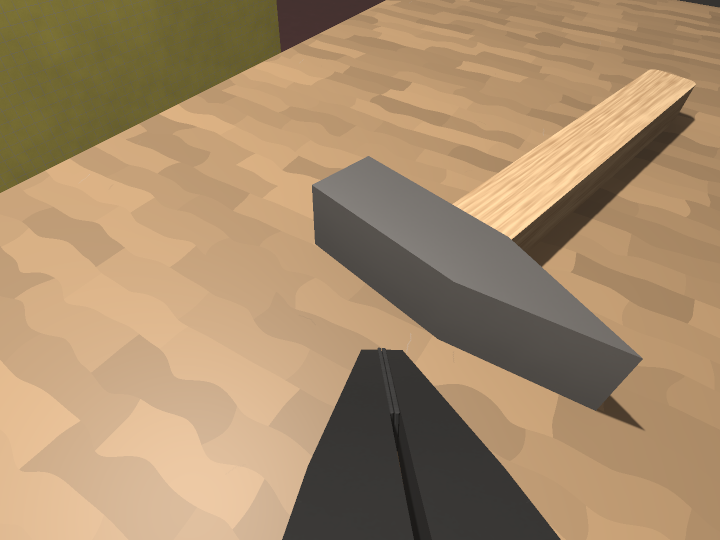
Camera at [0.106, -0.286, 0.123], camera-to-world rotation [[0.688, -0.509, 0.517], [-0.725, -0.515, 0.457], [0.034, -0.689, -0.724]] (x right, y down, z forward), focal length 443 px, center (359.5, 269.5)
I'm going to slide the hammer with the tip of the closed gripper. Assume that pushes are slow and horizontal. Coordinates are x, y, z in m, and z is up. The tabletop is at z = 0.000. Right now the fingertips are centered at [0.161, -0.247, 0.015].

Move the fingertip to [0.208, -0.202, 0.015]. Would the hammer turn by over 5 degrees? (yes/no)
yes

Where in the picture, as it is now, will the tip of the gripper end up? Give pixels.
[374, 213]

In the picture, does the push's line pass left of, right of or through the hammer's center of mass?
Left of it

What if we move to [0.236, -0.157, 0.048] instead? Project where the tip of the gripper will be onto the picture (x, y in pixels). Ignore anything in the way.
[342, 69]

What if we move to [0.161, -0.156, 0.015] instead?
[199, 214]
